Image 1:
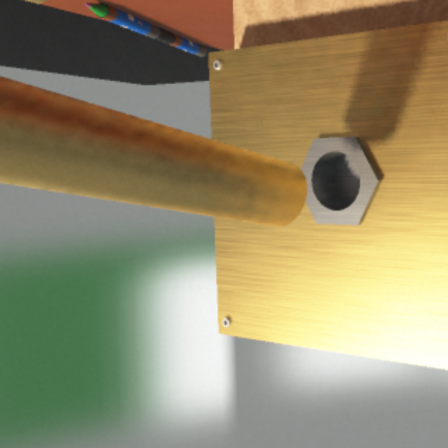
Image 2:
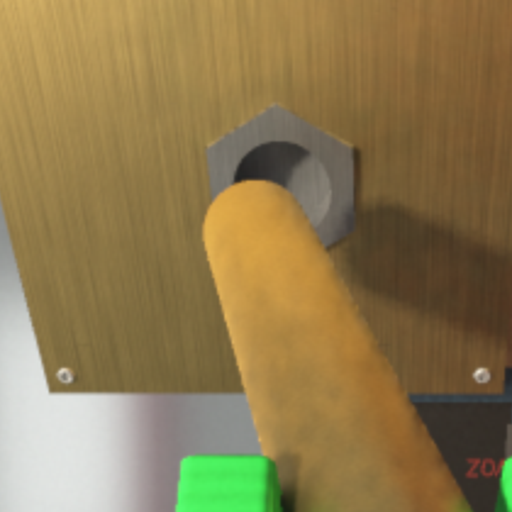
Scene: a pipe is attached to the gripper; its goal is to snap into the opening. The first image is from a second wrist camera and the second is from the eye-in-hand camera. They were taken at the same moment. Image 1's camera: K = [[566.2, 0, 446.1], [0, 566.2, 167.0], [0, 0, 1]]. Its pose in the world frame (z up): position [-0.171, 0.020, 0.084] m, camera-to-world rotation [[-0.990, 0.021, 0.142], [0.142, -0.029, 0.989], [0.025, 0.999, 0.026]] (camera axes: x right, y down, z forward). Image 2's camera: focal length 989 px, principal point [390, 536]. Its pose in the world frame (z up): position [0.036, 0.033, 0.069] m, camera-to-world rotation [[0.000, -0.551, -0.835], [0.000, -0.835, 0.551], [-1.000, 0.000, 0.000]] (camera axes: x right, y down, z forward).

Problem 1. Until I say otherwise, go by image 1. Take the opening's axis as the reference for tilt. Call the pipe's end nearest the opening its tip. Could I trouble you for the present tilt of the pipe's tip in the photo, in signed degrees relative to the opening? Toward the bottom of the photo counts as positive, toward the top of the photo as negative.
+14°
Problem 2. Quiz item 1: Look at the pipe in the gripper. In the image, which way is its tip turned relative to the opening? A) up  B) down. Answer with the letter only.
B
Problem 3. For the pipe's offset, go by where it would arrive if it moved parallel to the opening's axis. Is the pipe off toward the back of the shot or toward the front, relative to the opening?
Toward the back
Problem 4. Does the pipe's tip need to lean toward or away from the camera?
It needs to lean away from the camera.
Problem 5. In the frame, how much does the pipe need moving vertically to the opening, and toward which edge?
2.6 mm, toward the top edge
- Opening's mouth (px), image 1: [335, 181]
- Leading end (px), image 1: [282, 194]
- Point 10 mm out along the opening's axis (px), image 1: [317, 182]
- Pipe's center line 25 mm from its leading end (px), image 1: [217, 179]
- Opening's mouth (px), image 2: [282, 190]
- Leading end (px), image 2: [256, 233]
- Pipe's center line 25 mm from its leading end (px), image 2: [275, 279]
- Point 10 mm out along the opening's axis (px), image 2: [278, 208]
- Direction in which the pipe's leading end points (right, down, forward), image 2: [-0.24, -0.57, 0.79]
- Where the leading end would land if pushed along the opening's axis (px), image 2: [269, 185]
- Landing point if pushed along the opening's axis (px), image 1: [332, 188]
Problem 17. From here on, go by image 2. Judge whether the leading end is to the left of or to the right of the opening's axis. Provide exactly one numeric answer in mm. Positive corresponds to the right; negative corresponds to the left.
-3.0
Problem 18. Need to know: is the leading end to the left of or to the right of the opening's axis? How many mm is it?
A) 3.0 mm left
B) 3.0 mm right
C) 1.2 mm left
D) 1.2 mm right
A
